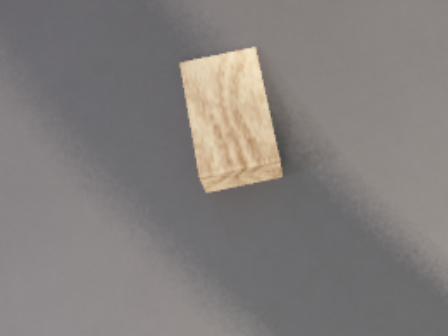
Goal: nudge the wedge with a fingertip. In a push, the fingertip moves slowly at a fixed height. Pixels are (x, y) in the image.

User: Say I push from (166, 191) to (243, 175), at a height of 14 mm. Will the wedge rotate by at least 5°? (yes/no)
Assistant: yes
